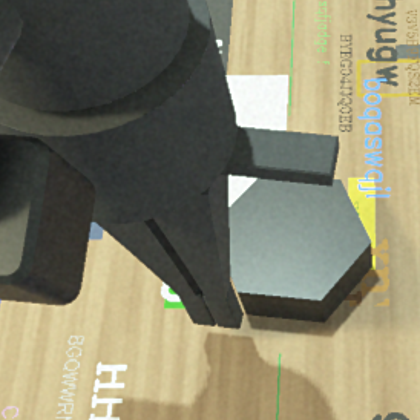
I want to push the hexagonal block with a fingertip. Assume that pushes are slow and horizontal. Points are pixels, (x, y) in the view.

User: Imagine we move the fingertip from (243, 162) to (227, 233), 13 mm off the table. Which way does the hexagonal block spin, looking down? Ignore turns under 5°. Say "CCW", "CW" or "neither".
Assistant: CCW
